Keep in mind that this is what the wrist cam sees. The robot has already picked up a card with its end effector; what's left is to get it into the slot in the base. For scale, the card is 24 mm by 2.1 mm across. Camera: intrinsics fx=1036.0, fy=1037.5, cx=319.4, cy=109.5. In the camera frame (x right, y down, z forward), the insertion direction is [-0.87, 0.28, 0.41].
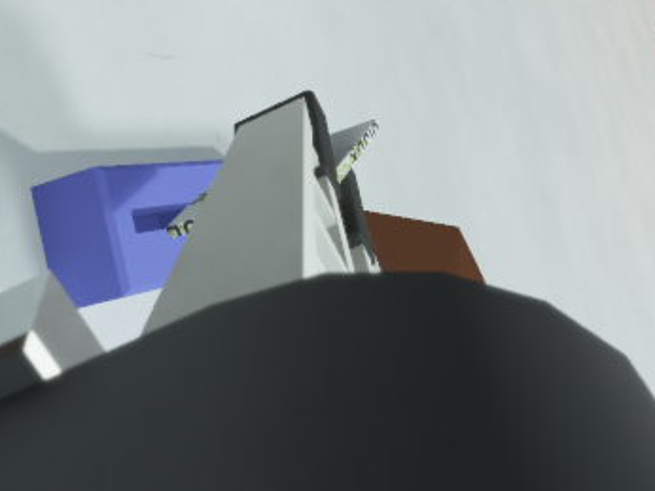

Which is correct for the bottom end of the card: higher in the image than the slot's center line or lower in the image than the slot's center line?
Higher

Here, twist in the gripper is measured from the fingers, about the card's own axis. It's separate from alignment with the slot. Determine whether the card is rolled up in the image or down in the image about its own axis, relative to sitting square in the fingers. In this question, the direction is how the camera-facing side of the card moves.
Up

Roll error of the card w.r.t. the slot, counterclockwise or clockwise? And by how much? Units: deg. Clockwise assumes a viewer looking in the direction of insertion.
Counterclockwise, 21 degrees

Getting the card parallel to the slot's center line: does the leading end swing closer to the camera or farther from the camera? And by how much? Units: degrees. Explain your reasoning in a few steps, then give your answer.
If it were straight, the card would be seen about 58° from end-on
It's seen about 57° from end-on
Its rear end leans 58 - 57 = 1° closer to the camera, so its leading end points farther from the camera
Answer: Closer, 1 degree

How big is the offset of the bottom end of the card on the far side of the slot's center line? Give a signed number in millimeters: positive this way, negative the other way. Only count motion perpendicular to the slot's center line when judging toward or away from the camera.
-5.6
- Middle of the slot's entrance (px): (175, 215)
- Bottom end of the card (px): (198, 203)
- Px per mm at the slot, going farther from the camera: 3.1
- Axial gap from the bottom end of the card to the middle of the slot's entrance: 8.9 mm
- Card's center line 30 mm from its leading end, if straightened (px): (351, 158)
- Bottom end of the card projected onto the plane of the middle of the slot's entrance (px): (157, 215)
